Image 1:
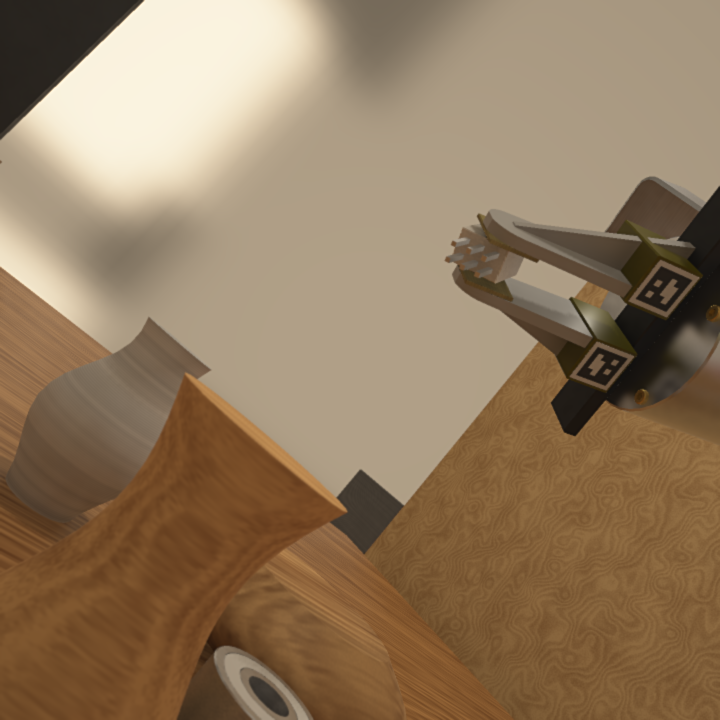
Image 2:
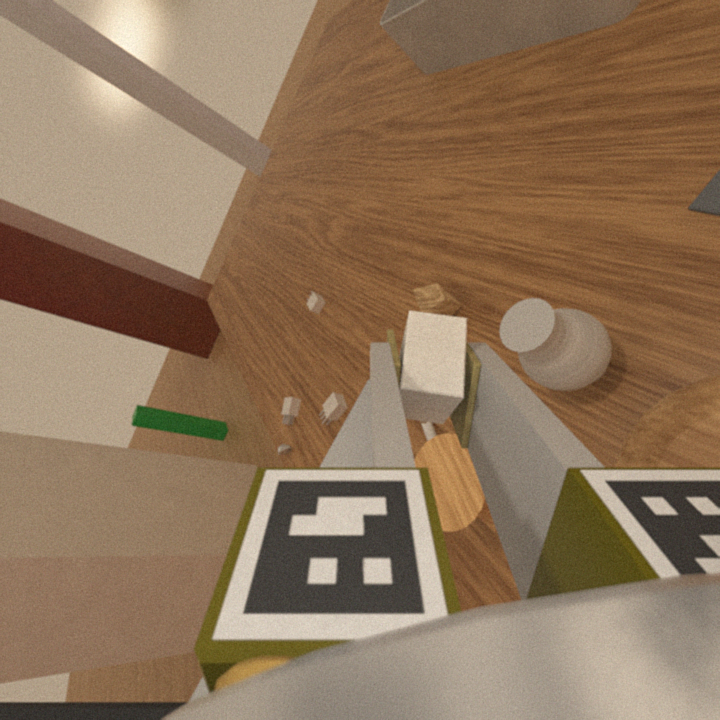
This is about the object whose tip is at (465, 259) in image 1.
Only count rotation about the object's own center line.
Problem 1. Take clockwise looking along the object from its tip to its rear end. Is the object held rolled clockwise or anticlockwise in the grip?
anticlockwise

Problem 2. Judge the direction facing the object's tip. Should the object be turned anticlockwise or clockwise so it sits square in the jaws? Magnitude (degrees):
clockwise, 9°

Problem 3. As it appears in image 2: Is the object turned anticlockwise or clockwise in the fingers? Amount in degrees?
clockwise, 9°
